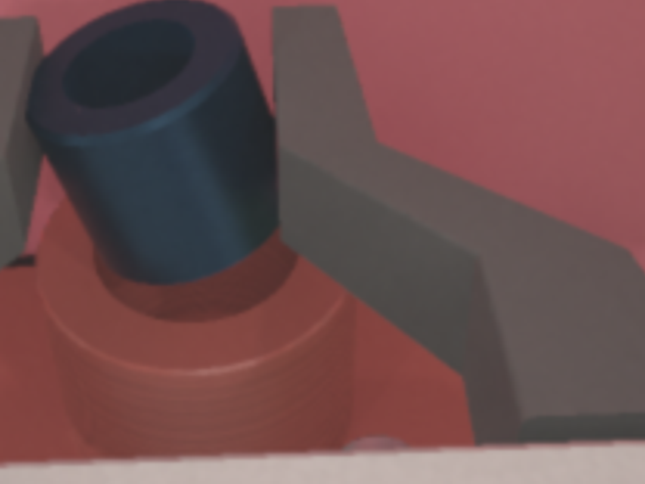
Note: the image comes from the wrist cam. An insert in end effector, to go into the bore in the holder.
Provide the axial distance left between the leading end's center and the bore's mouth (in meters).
0.0060 m

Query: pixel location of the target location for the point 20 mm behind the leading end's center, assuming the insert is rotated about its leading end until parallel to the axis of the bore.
[179, 56]

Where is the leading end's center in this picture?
[193, 204]

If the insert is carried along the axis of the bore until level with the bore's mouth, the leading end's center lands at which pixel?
[196, 243]

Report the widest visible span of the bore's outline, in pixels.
208 px

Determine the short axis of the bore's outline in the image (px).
148 px

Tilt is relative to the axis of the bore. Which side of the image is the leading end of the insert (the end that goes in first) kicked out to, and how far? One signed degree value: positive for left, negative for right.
-15°

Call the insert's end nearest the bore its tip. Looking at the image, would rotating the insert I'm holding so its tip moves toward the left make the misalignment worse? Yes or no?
No

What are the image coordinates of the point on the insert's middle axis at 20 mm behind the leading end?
[128, 62]

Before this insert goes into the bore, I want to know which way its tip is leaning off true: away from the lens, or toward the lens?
Toward the lens

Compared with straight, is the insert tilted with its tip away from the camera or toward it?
It's tilted with its tip toward the camera.

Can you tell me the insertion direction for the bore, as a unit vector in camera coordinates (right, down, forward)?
[0.04, 0.79, 0.62]

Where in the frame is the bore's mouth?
[196, 242]
